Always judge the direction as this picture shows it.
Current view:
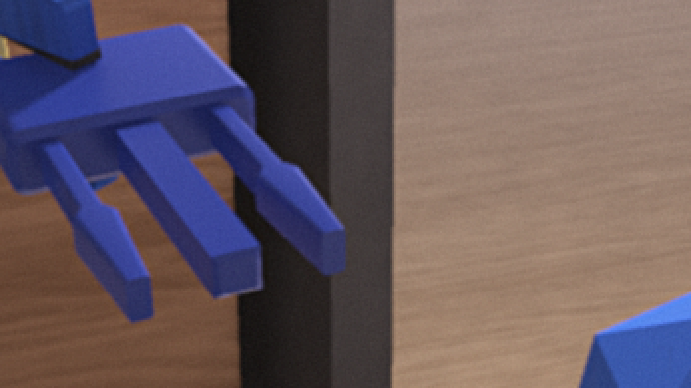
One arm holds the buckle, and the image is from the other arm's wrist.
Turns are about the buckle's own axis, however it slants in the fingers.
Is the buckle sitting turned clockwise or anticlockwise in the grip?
clockwise

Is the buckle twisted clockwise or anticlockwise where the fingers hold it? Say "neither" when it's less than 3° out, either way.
clockwise
